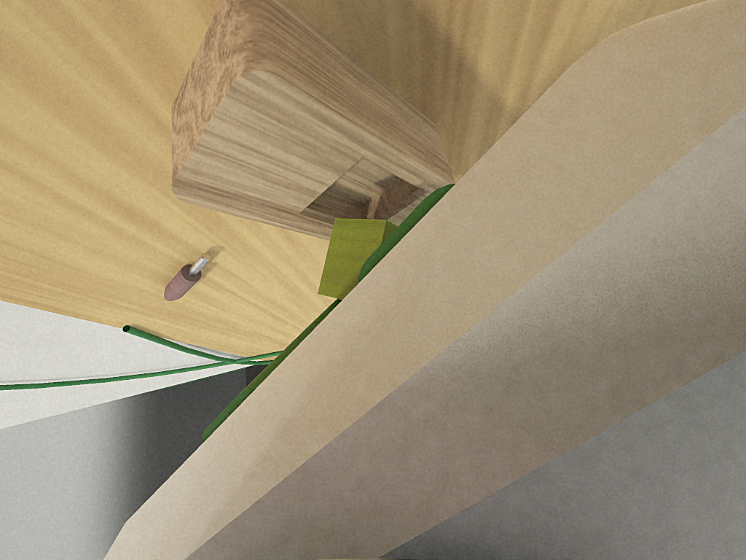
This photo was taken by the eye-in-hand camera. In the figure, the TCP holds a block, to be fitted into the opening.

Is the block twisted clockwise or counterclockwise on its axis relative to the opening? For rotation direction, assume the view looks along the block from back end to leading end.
Clockwise
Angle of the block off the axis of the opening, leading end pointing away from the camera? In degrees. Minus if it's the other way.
-15.5
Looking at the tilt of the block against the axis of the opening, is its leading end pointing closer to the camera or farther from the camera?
Closer
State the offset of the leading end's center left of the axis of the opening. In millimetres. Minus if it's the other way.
-2.3
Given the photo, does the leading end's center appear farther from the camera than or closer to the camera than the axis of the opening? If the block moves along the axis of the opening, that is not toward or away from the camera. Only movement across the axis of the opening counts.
Farther
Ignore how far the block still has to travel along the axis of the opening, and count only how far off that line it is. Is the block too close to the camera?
No.
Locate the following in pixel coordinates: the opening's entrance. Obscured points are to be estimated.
[364, 202]
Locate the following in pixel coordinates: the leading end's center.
[378, 228]
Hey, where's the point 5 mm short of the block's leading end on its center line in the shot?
[374, 244]
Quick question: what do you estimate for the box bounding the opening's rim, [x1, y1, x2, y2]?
[307, 163, 420, 231]
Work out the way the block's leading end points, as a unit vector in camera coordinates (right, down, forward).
[0.22, -0.97, 0.04]
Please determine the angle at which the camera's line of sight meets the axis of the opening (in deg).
56.9°
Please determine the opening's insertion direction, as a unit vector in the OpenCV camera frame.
[-0.20, -0.92, 0.33]
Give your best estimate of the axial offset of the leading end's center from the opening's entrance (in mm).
6.0 mm
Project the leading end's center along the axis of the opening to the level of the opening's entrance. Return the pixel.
[374, 211]
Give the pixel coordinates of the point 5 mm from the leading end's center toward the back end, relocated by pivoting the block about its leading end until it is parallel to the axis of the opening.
[382, 243]
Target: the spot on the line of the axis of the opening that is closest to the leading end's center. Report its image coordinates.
[368, 220]
